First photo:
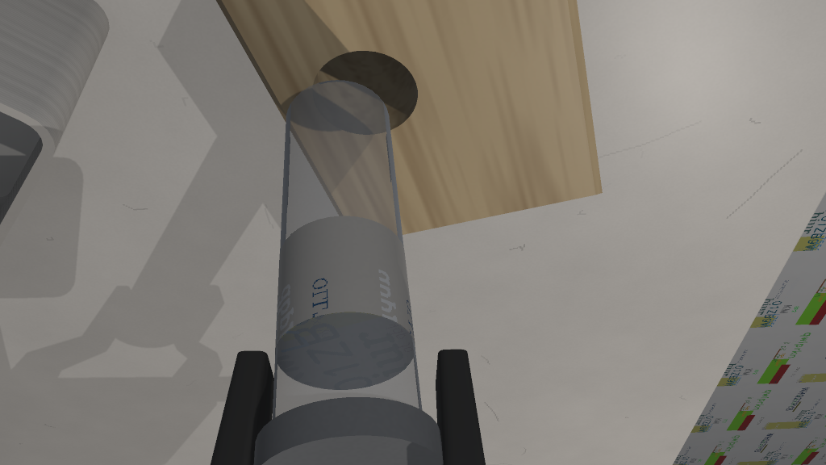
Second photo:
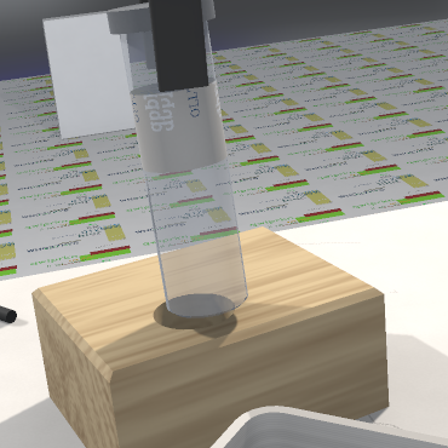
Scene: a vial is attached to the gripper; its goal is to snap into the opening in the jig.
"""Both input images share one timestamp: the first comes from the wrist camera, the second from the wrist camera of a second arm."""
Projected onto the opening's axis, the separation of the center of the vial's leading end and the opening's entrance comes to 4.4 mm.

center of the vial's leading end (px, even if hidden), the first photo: (338, 120)
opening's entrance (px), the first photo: (365, 95)
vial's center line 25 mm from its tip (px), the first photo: (340, 199)
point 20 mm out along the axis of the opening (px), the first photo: (362, 157)
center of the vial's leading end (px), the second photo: (207, 303)
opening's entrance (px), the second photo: (194, 310)
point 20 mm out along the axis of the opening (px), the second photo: (186, 245)
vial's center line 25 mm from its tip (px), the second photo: (194, 217)
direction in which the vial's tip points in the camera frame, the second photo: [0.15, 0.95, 0.26]
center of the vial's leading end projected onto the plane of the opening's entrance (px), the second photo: (209, 317)
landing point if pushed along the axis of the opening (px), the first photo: (338, 107)

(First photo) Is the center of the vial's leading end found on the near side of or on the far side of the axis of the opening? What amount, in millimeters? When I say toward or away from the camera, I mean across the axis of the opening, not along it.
4 mm to the far side

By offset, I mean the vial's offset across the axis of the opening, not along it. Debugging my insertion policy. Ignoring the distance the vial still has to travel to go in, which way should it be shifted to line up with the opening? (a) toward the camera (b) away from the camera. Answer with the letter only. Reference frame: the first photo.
a

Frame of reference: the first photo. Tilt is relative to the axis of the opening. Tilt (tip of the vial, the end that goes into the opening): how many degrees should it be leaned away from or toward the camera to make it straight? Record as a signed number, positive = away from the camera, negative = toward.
-3°

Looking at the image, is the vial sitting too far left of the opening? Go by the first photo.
Yes

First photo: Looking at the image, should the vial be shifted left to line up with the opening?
No

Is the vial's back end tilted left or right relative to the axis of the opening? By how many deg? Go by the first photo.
4° right

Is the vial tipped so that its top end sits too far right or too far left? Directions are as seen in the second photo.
left

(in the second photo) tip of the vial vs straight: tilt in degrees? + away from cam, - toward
-4°

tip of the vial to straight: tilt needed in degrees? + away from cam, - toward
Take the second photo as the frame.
+4°
